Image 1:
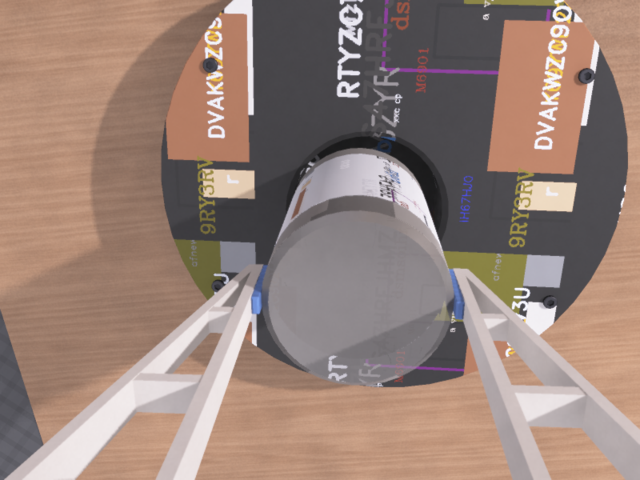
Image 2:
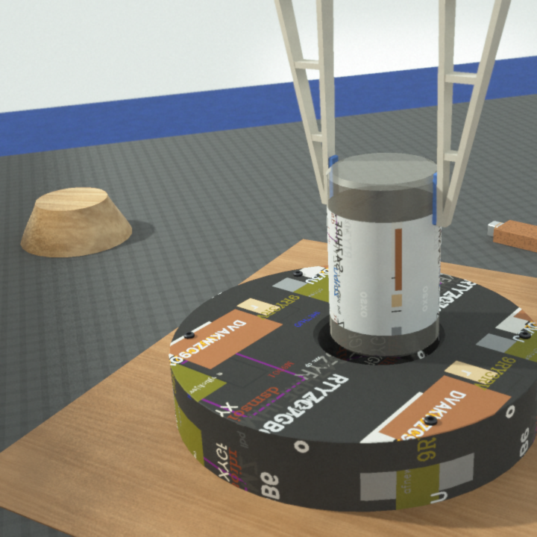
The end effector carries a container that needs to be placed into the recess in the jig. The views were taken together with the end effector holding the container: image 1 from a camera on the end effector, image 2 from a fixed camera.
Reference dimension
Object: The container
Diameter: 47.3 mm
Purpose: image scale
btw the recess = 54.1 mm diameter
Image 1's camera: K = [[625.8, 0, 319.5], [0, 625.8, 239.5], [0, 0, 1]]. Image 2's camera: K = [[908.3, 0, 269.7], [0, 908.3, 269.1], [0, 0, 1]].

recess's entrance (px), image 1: (366, 212)
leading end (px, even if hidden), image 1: (358, 212)
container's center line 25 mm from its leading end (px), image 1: (357, 235)
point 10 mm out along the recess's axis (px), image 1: (366, 221)
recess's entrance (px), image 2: (378, 332)
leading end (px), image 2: (384, 333)
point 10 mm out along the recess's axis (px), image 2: (378, 312)
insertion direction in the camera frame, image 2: [0.05, 0.92, 0.40]
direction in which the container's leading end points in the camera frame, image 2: [0.05, 0.92, 0.39]
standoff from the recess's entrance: 0.0 cm
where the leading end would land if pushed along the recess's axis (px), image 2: (384, 334)
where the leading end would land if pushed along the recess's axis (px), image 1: (358, 212)
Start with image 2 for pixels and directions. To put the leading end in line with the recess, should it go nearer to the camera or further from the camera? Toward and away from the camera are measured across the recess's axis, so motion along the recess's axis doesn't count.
further
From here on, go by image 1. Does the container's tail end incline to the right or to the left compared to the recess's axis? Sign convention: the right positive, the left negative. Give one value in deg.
0
